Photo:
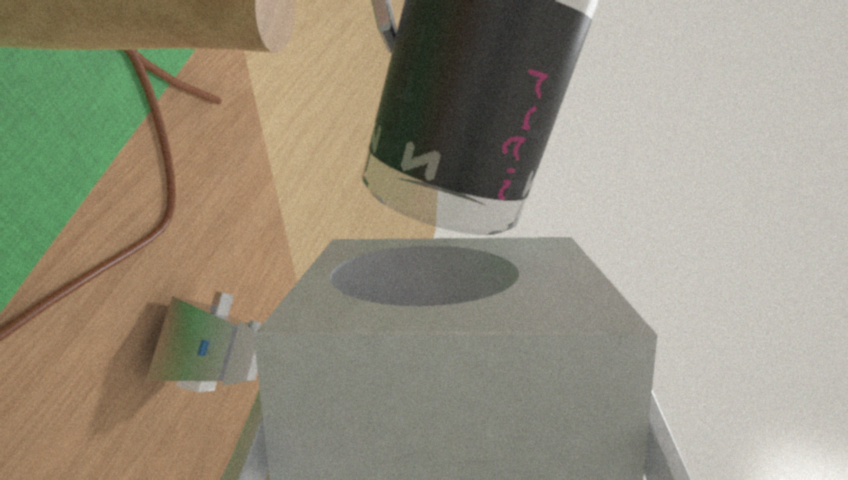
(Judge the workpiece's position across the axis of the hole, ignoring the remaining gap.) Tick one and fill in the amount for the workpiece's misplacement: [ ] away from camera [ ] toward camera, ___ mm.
Away from camera, 10.4 mm
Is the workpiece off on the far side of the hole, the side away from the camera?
Yes
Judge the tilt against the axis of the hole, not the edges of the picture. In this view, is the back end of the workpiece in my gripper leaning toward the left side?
No
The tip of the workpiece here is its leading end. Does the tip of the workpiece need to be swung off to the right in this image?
Yes.
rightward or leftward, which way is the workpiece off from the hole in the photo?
rightward
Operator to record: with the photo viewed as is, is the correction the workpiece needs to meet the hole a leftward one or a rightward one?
Leftward
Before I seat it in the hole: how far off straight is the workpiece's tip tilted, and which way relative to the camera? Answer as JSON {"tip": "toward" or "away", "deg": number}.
{"tip": "away", "deg": 6}
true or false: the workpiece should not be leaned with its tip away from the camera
true
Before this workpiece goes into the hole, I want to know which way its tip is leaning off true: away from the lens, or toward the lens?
Away from the lens
